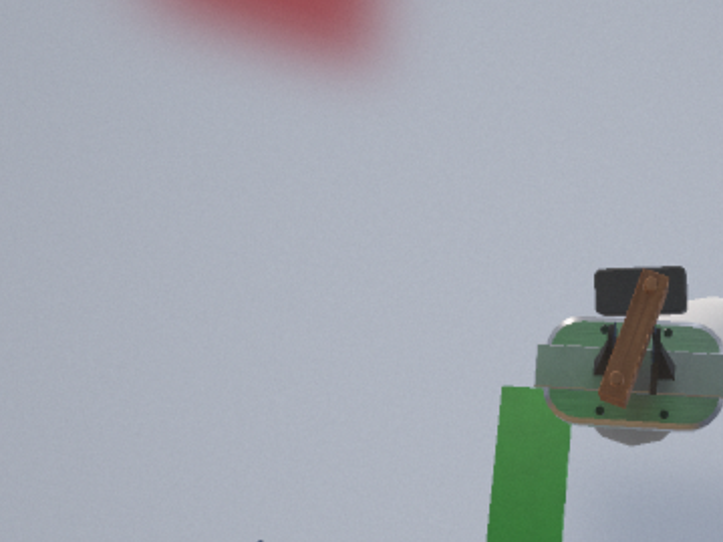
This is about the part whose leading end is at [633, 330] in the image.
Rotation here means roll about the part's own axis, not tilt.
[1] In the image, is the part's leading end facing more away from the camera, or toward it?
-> Toward
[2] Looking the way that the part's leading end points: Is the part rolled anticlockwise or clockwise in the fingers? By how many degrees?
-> 16.5° anticlockwise
